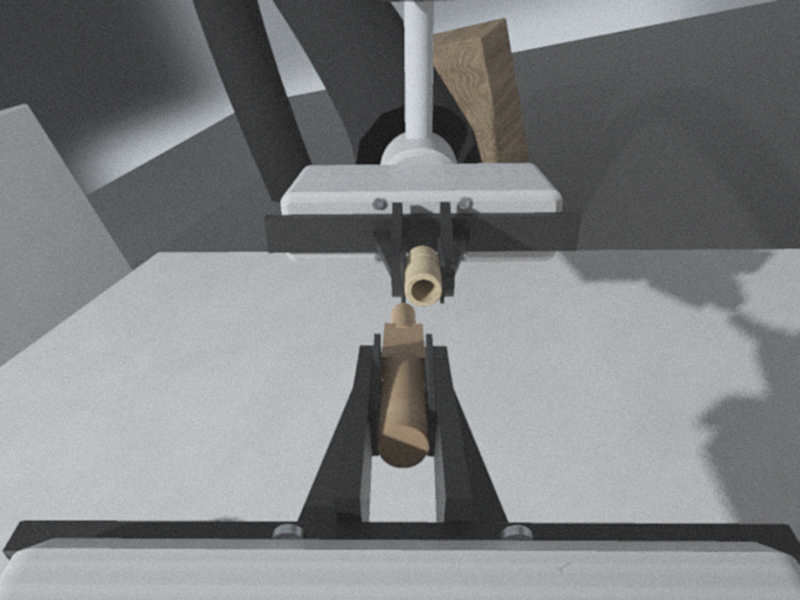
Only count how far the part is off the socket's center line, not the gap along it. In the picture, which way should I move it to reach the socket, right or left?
right
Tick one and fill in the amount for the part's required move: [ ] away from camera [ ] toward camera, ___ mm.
Toward camera, 3 mm
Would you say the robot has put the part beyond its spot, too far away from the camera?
Yes
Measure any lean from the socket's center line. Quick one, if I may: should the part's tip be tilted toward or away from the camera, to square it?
Toward
